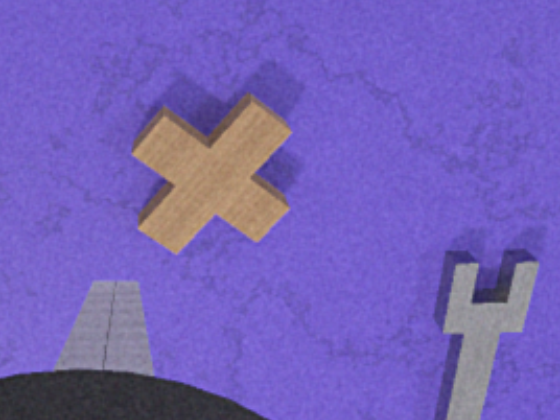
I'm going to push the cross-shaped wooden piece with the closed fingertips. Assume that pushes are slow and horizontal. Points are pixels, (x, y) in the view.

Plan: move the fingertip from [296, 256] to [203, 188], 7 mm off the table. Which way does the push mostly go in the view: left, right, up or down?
left

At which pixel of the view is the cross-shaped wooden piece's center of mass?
[211, 175]

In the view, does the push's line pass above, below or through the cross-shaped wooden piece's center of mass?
Below it

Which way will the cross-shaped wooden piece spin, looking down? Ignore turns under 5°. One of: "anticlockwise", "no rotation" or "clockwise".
clockwise
